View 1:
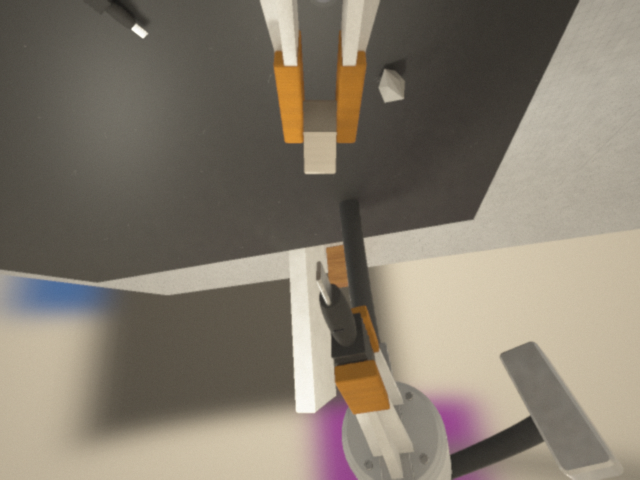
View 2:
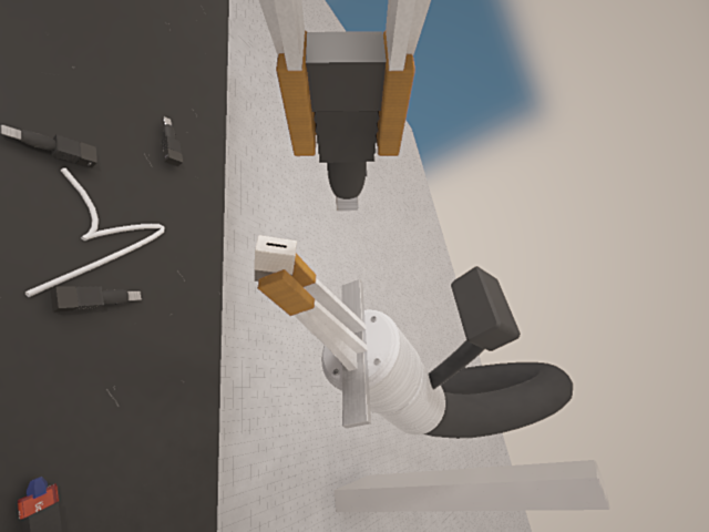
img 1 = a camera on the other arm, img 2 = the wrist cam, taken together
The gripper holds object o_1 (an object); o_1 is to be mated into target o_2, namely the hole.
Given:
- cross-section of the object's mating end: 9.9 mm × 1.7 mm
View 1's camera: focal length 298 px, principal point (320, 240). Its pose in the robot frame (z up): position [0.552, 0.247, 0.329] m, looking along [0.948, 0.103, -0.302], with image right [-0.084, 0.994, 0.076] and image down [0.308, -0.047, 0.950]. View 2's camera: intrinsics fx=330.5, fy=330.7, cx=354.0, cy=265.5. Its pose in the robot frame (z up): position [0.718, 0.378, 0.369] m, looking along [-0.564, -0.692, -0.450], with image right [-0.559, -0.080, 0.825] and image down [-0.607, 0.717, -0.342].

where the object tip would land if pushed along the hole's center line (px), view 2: (335, 253)
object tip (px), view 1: (318, 270)
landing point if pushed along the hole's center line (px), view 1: (318, 187)
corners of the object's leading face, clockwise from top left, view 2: (337, 208), (357, 207), (357, 210), (337, 211)
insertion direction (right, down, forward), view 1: [0.00, -0.91, -0.42]

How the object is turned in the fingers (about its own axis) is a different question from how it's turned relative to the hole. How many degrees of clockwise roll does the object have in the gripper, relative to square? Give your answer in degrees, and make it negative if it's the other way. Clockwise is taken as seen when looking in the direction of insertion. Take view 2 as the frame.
-1

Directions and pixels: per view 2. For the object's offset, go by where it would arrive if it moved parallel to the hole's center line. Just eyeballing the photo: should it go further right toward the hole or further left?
It should go further left.

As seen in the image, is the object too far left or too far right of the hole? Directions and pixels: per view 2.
Too far right
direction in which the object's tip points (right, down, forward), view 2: [-0.01, 0.42, 0.91]
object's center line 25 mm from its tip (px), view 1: (338, 315)
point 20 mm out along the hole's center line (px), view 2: (279, 214)

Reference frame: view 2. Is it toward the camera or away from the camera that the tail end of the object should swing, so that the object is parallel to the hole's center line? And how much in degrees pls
away, 19°

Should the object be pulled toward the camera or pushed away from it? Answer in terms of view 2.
pulled

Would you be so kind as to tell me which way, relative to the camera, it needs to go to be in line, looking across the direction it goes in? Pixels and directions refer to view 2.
Toward the camera
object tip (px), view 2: (347, 209)
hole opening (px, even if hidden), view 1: (320, 168)
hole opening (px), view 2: (276, 245)
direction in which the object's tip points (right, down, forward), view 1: [-0.30, -0.75, -0.58]
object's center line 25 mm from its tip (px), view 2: (346, 172)
